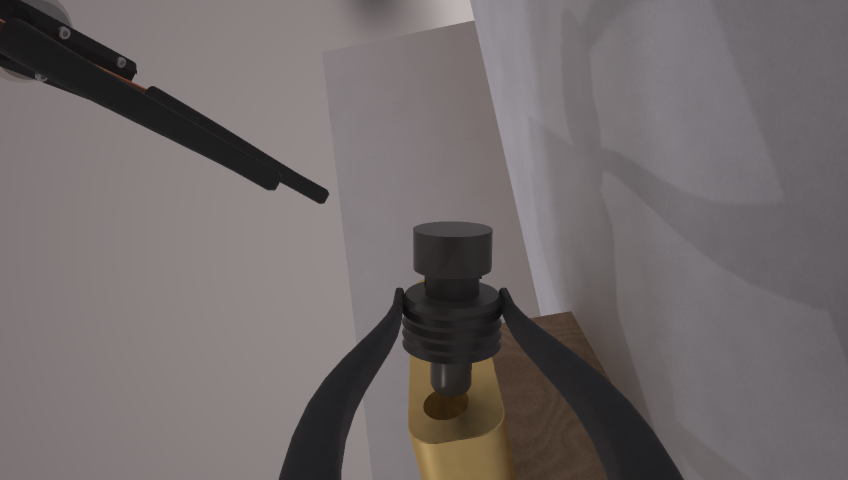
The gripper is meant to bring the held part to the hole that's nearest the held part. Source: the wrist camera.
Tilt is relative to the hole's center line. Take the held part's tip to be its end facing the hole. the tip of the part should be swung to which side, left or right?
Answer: right

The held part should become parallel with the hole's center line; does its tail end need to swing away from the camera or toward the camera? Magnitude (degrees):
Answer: Toward, 8.7°

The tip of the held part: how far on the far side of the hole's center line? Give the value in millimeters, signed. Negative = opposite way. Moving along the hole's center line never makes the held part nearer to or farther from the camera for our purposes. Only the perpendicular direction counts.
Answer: +2.6

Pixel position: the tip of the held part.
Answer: [450, 387]

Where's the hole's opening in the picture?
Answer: [446, 403]

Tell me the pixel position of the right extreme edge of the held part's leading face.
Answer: [468, 386]

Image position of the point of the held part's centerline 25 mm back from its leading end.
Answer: [451, 324]

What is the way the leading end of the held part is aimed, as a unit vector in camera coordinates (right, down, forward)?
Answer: [0.00, 0.98, 0.22]

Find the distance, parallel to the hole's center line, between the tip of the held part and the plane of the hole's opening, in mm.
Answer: 4.5 mm

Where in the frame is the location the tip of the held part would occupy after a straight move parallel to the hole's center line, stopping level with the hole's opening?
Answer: [453, 396]

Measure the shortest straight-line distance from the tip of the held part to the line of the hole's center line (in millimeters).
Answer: 4.0 mm
